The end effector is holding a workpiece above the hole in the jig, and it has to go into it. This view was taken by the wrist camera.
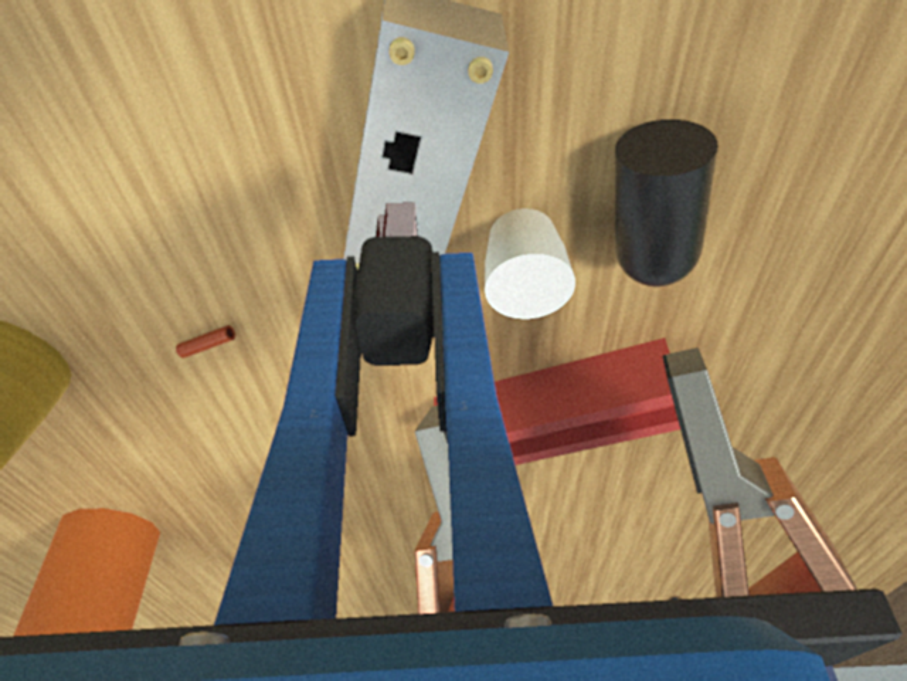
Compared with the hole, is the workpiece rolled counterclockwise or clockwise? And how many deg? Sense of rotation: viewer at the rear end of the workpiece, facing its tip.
counterclockwise, 16°
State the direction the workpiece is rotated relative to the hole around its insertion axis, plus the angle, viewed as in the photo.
counterclockwise, 16°
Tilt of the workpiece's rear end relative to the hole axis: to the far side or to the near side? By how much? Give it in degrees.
near side, 1°
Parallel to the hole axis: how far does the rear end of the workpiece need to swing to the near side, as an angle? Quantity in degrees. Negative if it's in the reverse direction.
-1
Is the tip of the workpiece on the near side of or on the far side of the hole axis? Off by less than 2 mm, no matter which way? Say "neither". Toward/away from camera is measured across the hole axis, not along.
near side
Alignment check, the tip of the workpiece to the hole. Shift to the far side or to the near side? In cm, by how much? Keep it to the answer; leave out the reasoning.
far side, 0.30 cm
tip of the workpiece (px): (403, 222)
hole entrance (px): (404, 153)
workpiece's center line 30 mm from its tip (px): (395, 316)
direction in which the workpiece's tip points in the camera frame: [0.00, -0.74, 0.67]
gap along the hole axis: 3.32 cm
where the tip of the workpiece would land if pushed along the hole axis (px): (406, 143)
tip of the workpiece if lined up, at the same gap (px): (400, 232)
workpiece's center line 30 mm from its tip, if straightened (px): (399, 318)
